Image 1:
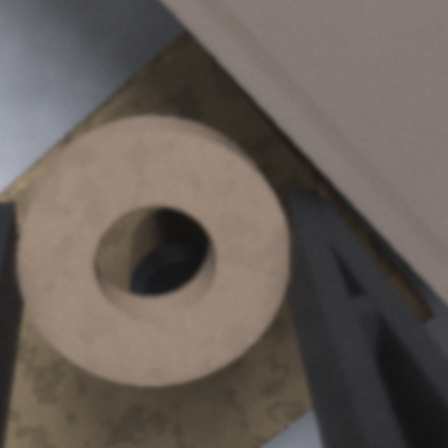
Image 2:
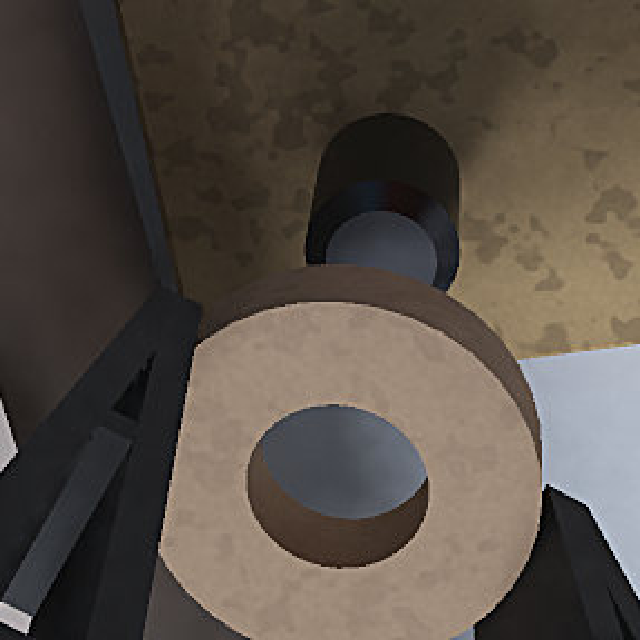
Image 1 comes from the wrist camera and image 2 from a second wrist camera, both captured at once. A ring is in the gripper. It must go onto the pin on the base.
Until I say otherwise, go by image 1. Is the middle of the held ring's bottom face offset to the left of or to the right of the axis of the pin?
left
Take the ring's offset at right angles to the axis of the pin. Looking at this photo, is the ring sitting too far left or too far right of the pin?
It's sitting too far left.
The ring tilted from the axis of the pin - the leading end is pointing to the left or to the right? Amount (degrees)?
3° left
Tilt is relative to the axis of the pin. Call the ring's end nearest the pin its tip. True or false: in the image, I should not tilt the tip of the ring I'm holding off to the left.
True
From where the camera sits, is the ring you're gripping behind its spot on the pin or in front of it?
In front
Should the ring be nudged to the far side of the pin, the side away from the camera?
Yes
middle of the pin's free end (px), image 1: (179, 294)
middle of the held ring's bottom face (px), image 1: (151, 243)
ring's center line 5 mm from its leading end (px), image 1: (154, 257)
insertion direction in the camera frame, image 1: [-0.06, -0.39, 0.92]
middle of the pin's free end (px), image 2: (381, 262)
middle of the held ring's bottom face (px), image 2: (346, 440)
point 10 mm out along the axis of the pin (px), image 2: (376, 316)
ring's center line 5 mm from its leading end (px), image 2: (340, 472)
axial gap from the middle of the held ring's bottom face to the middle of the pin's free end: 10 mm
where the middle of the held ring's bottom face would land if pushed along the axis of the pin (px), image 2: (353, 380)
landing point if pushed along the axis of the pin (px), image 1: (150, 217)
